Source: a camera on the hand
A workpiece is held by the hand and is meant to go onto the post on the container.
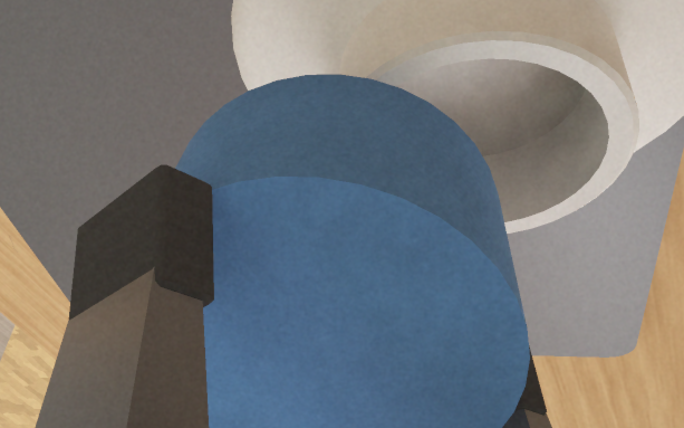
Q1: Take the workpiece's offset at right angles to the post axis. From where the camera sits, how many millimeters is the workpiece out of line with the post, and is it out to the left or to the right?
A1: 23.5 mm, to the left
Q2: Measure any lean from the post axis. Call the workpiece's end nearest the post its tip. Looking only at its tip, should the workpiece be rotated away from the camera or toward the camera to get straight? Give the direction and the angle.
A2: Toward the camera, 17°
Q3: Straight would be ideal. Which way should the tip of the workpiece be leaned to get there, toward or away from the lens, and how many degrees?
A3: Toward the lens, 17°
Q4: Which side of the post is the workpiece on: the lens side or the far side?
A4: the far side
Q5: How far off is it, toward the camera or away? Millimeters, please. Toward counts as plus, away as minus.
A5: -1.1 mm
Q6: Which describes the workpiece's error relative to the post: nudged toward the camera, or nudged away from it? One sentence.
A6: It's nudged away from the camera.
